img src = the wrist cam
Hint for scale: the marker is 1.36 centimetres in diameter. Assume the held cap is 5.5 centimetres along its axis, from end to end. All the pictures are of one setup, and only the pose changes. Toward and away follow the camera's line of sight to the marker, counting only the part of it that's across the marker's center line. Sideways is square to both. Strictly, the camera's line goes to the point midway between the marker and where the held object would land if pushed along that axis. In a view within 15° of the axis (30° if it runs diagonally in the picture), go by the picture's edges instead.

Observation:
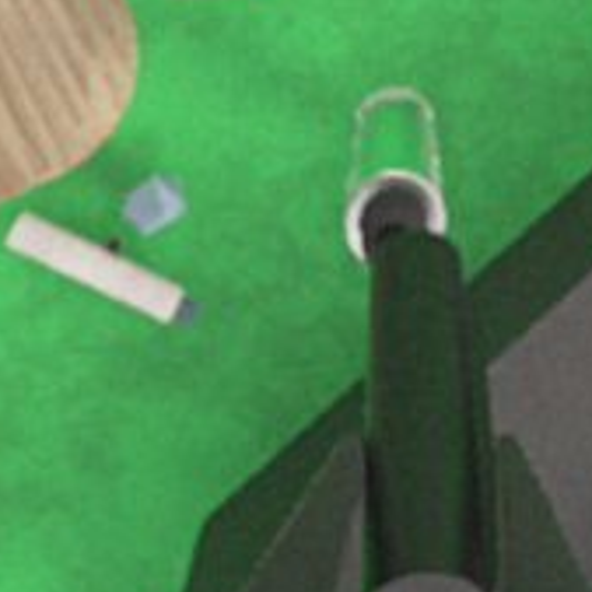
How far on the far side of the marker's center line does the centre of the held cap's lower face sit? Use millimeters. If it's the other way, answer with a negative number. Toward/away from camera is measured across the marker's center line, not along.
0

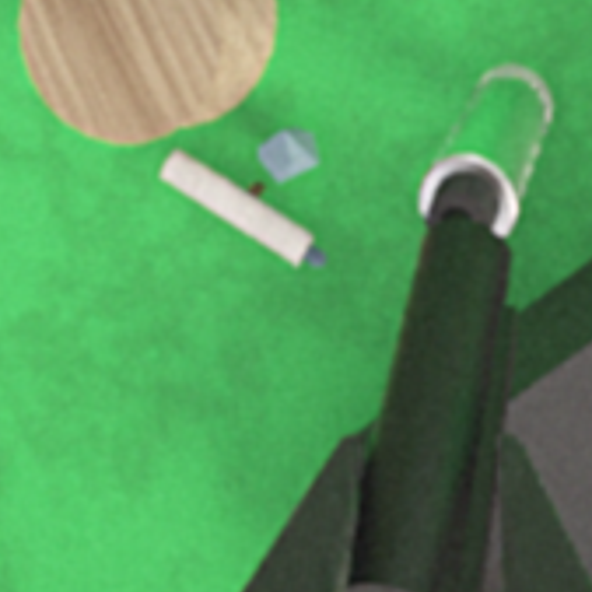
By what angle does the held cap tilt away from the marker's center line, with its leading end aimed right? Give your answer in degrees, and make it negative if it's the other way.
-10
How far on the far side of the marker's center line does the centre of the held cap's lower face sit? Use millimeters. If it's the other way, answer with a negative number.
-3
